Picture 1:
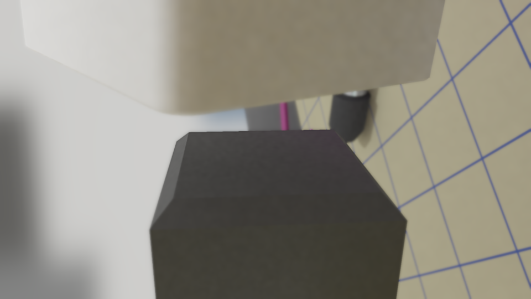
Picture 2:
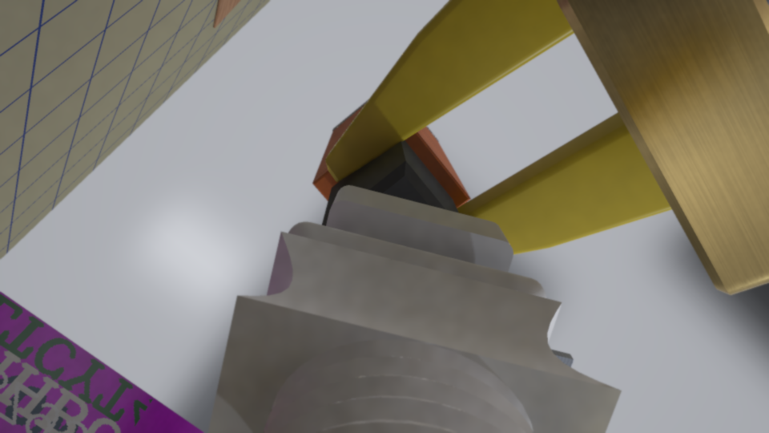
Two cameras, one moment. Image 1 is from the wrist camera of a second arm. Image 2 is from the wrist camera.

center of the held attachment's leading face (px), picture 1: [226, 62]
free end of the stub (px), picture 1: [269, 156]
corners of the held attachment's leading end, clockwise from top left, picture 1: [20, 45], [246, 40], [438, 79], [171, 121]
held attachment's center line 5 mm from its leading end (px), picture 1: [227, 15]
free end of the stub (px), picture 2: [397, 238]
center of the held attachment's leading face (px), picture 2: [400, 281]
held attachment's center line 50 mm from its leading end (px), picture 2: [402, 418]
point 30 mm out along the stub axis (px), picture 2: [403, 295]
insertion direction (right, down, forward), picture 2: [-0.02, -0.29, 0.96]
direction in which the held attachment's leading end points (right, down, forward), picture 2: [0.02, -0.24, 0.97]
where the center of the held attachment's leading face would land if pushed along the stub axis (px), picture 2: [398, 263]
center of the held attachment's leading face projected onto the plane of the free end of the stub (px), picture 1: [227, 147]
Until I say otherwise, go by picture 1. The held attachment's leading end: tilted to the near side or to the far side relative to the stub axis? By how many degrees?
near side, 0.2°
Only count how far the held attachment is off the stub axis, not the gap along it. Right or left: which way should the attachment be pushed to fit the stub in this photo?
It should be pushed to the right.
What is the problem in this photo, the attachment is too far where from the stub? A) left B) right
A
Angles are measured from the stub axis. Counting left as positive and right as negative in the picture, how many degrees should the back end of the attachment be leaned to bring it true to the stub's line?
3.4°
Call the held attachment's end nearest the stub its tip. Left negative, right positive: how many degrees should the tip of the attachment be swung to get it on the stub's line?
3.4°
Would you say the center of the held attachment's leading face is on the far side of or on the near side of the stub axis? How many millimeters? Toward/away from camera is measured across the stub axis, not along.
far side, 3.1 mm
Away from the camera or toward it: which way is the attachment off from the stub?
away
